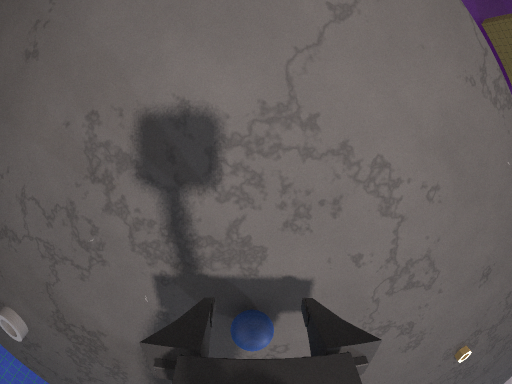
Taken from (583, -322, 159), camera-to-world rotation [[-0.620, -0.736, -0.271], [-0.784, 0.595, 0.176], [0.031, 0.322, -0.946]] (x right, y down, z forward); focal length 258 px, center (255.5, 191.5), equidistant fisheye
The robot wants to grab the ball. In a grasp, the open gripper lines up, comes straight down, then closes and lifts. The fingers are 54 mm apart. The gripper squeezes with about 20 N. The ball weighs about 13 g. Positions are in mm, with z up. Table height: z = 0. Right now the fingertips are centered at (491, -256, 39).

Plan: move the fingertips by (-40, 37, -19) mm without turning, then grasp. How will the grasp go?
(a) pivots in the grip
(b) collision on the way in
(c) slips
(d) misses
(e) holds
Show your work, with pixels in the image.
Open fingertips: (217, 334) and (285, 334)
Their height above the table: 20 mm
Way in: clear.
The fingers overlap it by 14 mm from their tips.
Width at the pads: 33 mm
Once gripped, the pads press on it about 10° from head-on.
Weight: about 13 g
Center of mass: (252, 330), 2 mm horizontally from the middle of where it's gripped
The pads can hold that.
Answer: e
